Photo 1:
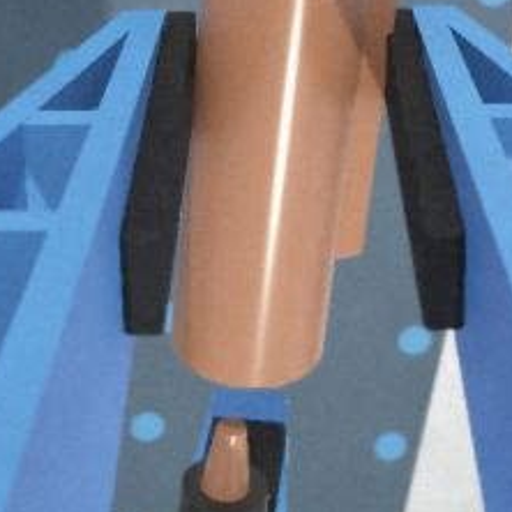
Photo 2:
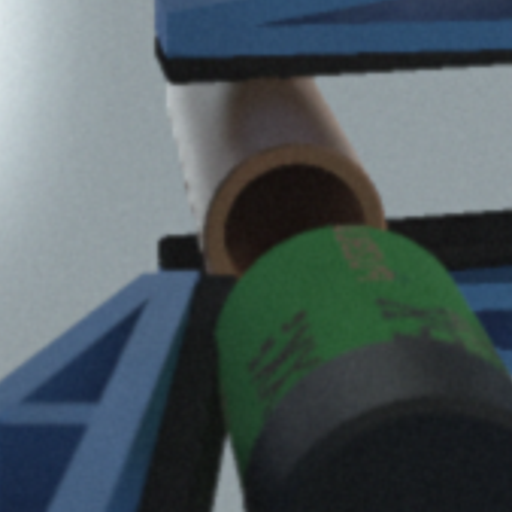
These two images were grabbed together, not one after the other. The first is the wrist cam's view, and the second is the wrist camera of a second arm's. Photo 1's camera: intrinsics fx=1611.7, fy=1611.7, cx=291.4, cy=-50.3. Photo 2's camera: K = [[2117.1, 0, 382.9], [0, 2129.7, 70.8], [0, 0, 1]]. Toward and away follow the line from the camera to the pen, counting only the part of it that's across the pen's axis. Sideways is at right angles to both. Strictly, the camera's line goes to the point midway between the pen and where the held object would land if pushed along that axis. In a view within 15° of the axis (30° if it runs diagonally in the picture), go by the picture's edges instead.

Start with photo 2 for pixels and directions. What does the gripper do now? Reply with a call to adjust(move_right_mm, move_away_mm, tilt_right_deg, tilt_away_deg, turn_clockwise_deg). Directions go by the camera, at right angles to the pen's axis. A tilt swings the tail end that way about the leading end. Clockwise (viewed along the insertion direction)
adjust(0.0, -0.4, 0, 0, 0)
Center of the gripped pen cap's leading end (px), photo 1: x=245, y=343
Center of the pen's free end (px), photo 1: x=231, y=426
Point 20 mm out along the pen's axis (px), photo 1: x=255, y=221
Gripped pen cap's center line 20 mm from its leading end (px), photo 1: x=270, y=128
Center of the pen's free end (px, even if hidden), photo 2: x=308, y=266
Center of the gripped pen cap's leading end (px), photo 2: x=295, y=233
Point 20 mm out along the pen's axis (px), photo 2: x=274, y=182
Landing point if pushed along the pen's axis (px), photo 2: x=311, y=271
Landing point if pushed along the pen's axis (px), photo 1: x=236, y=428
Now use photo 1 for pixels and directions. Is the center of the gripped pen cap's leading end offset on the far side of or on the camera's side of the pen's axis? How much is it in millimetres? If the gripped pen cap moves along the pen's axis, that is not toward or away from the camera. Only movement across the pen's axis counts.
0 mm
